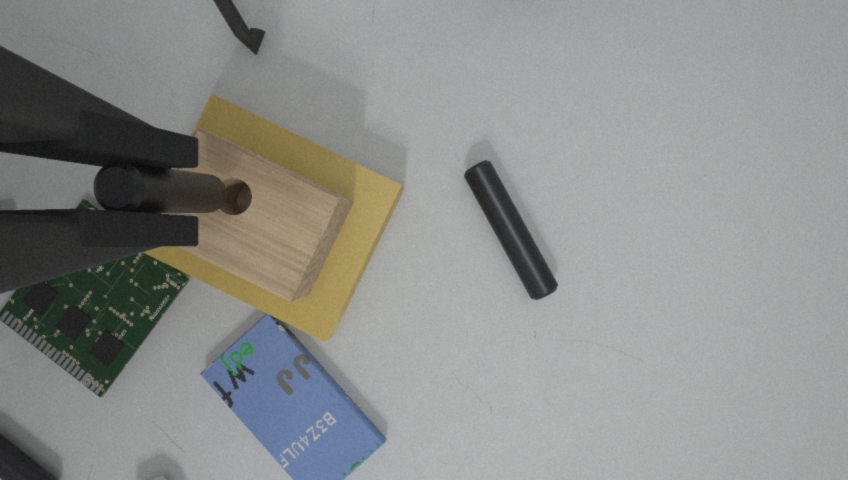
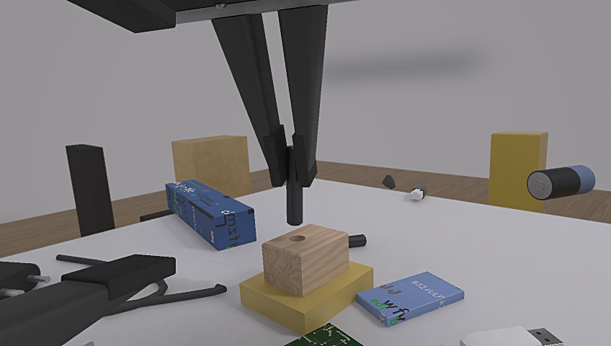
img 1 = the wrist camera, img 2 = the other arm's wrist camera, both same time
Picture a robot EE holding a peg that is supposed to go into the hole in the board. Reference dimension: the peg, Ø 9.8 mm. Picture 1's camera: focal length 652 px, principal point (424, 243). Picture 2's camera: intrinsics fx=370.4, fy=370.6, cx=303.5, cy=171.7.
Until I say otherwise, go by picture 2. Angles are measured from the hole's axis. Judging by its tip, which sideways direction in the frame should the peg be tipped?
Right
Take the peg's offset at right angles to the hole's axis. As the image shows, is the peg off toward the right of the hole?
No
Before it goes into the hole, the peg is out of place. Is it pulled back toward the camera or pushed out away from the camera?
Pulled back
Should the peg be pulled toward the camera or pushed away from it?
pushed
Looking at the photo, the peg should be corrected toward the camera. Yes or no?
No
